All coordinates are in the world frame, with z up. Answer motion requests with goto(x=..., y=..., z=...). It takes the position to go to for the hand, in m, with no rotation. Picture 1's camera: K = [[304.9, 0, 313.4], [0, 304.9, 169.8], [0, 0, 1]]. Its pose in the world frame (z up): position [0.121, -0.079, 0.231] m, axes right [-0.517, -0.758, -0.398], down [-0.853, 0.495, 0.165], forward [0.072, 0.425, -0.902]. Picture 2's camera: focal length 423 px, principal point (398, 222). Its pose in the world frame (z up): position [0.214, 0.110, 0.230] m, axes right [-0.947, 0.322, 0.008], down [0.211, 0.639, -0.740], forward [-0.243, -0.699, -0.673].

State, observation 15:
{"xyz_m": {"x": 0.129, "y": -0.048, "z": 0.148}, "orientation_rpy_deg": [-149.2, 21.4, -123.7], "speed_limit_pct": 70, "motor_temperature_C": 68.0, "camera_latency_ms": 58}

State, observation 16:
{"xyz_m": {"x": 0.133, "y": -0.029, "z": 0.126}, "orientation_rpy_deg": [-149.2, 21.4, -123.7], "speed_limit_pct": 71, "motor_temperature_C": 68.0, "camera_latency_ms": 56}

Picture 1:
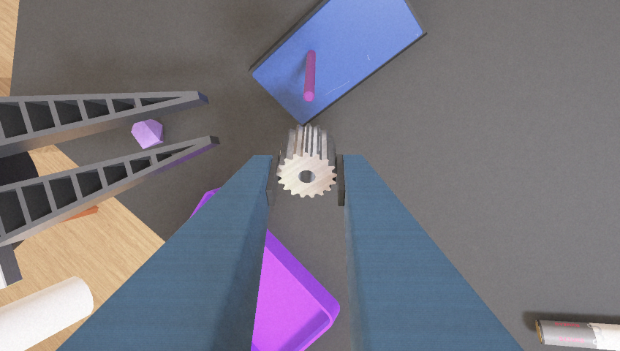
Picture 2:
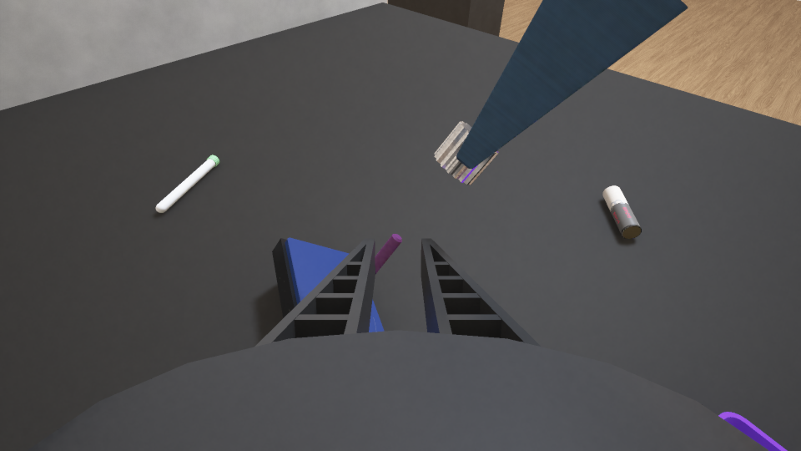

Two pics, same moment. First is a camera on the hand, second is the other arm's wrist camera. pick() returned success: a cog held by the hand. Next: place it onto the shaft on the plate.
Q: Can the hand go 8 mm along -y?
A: goto(x=0.133, y=-0.037, z=0.126)
